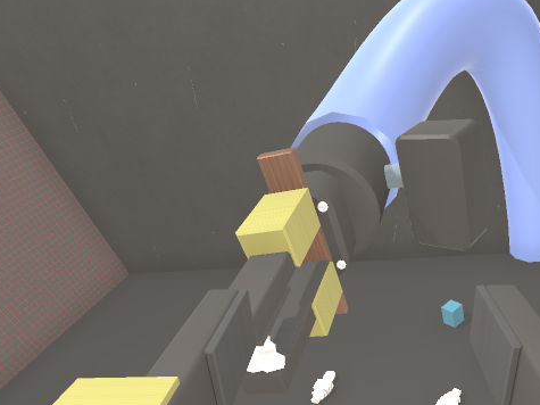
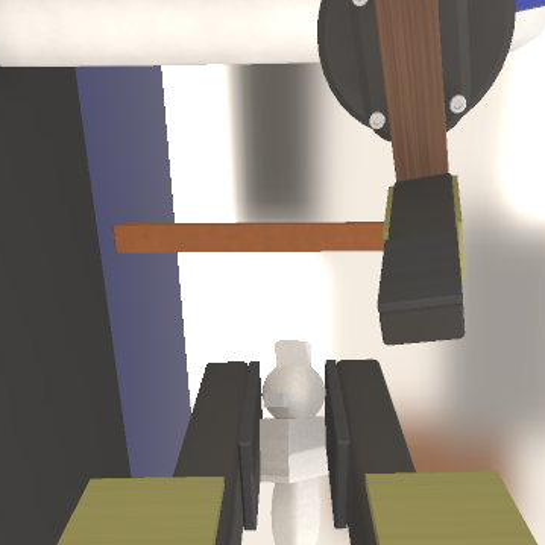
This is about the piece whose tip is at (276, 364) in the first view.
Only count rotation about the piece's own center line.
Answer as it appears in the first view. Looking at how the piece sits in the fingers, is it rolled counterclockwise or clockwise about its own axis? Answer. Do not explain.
clockwise
